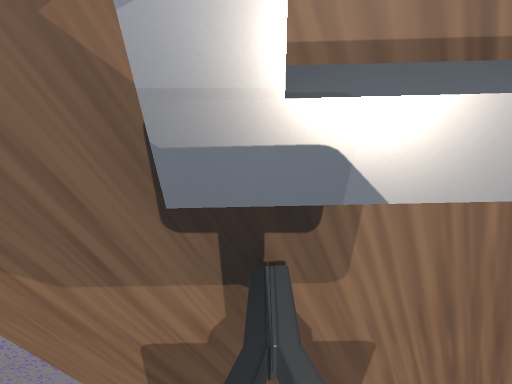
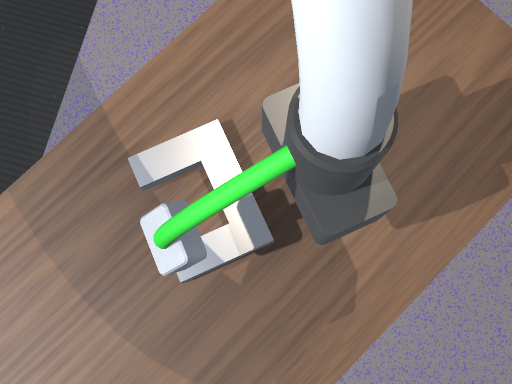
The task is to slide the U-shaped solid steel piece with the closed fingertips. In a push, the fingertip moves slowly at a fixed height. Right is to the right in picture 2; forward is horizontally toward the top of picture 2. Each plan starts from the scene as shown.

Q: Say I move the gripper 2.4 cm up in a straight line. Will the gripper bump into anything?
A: No.

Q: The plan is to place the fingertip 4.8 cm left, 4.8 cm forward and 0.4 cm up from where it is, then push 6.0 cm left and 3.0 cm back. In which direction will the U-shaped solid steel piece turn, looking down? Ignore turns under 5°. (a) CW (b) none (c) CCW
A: c

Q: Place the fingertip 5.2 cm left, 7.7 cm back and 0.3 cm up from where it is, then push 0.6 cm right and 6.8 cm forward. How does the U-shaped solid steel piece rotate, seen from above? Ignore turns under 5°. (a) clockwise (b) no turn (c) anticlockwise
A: c

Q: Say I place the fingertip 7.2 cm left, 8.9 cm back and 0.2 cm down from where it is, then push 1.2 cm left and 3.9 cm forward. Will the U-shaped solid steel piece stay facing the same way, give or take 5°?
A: Yes.

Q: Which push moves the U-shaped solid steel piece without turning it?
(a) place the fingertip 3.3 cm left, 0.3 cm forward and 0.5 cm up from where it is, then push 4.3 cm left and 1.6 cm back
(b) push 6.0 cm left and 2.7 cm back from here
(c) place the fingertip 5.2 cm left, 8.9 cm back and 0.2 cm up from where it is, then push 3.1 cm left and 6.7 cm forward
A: (c)

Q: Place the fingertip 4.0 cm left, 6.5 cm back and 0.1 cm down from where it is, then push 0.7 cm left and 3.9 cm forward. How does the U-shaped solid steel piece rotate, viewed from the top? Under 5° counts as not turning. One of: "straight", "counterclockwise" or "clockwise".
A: counterclockwise

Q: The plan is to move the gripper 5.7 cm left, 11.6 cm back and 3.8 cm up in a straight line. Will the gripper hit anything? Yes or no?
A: No

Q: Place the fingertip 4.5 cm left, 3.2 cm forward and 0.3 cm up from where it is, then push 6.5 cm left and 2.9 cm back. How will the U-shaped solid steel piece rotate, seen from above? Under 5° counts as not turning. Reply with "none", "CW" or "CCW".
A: CCW

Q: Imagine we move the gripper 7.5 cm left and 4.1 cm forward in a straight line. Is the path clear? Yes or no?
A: No
